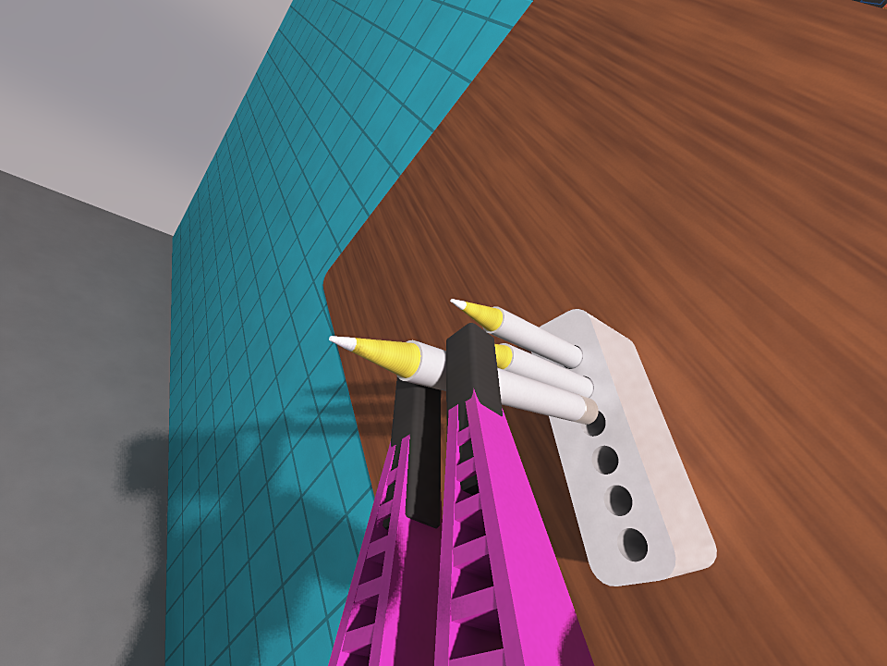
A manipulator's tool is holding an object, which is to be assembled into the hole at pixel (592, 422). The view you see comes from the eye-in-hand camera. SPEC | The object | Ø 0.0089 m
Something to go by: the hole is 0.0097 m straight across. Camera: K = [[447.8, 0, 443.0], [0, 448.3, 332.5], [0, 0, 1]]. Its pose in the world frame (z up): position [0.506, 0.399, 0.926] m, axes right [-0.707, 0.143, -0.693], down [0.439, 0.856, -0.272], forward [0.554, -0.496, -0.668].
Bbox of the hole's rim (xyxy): [580, 409, 605, 436]
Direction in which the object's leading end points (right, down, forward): [0.69, 0.25, 0.68]
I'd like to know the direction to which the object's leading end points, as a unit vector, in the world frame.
[0.00, -0.02, -1.00]
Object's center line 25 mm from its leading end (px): [547, 400]
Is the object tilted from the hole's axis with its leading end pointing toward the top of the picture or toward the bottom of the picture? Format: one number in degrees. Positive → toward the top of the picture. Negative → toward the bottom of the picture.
1.0
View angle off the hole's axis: 27.3°
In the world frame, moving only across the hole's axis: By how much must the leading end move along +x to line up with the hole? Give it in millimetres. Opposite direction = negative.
4.8
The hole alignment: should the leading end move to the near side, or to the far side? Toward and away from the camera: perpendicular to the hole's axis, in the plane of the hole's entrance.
Far side
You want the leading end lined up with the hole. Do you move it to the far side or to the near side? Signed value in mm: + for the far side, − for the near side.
3.7
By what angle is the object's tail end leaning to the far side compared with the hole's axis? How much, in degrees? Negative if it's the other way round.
-0.9
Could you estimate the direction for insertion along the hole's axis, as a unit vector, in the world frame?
[0.00, 0.00, -1.00]
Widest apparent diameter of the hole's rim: 27 px
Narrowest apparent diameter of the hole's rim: 25 px
